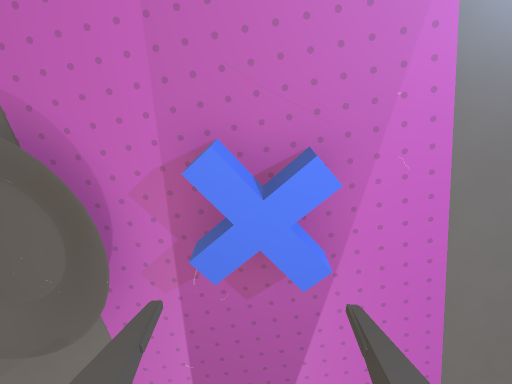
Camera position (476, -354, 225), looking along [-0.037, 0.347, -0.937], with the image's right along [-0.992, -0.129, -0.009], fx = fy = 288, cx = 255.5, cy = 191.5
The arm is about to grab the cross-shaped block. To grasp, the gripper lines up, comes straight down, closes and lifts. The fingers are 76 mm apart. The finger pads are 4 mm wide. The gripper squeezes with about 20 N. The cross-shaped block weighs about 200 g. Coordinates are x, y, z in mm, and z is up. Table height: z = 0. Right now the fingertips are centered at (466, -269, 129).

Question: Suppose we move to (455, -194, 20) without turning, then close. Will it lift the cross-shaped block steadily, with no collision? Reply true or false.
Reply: false
